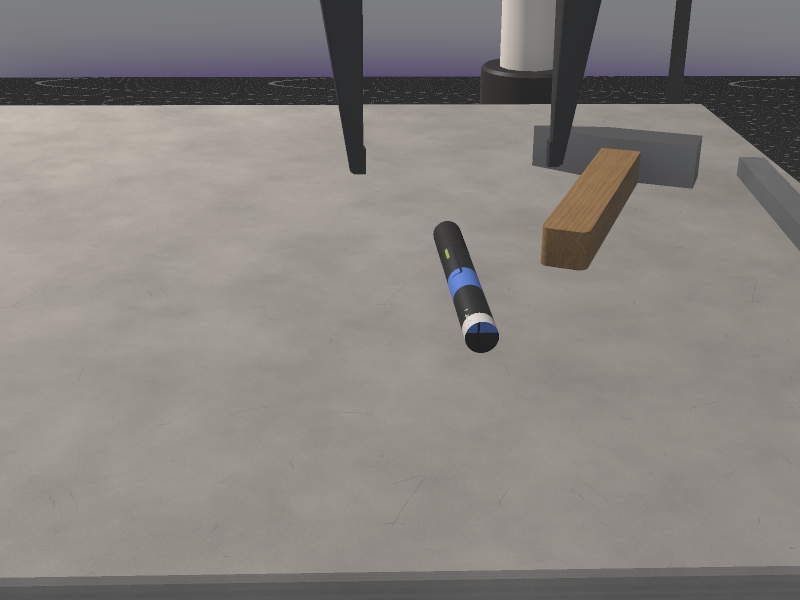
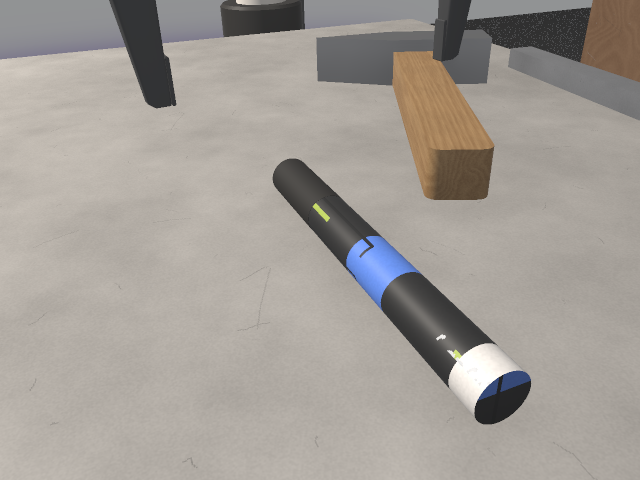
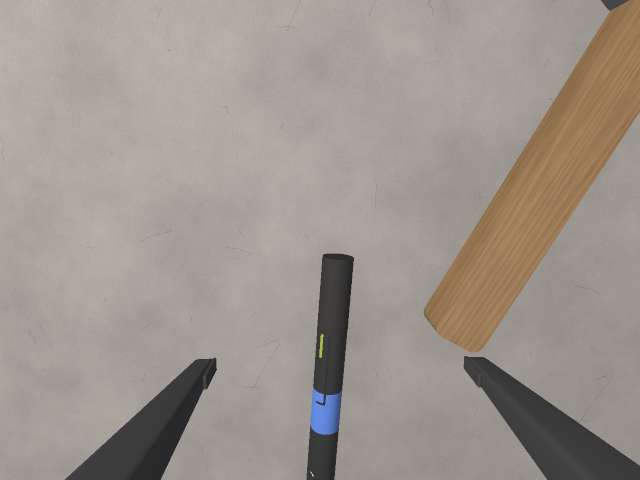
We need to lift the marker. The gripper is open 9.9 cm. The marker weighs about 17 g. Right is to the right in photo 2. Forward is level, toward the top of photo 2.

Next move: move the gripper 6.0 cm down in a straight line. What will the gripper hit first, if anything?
The hammer
